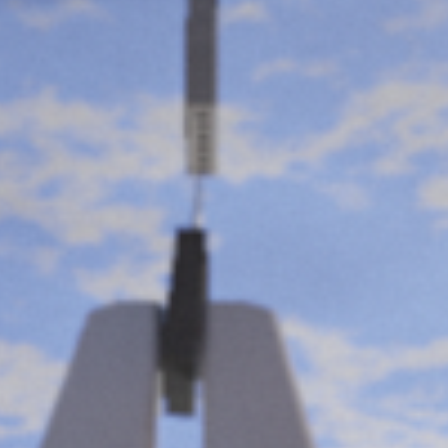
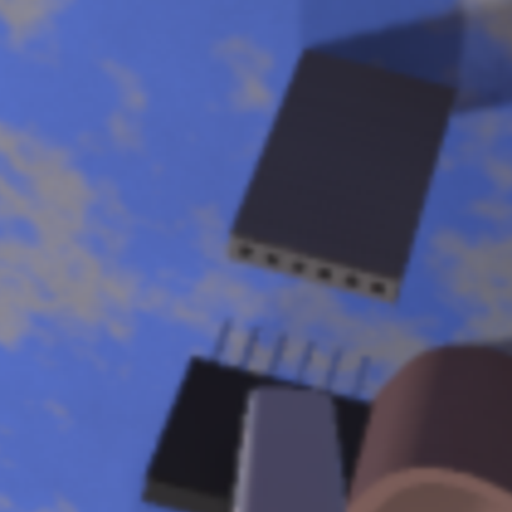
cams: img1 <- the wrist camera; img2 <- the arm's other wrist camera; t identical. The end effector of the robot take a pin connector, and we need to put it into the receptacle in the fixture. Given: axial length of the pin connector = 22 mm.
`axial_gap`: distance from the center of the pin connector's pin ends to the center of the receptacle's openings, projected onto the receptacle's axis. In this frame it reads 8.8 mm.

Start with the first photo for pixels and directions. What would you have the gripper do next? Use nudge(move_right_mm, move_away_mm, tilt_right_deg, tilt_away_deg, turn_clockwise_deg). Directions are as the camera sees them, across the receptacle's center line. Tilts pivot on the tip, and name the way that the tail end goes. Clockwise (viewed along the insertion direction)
nudge(0.0, 0.8, 6, 1, 0)
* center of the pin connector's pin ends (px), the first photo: (200, 207)
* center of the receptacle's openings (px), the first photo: (201, 143)
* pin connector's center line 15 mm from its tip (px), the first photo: (185, 330)
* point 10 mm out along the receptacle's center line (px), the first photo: (200, 219)
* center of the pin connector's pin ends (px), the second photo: (297, 340)
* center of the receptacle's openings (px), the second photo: (312, 270)
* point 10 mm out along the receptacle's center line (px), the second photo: (285, 348)
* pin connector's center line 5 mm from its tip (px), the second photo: (284, 377)
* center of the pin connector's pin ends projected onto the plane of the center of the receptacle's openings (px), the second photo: (320, 272)
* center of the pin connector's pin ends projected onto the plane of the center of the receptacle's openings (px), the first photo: (201, 140)
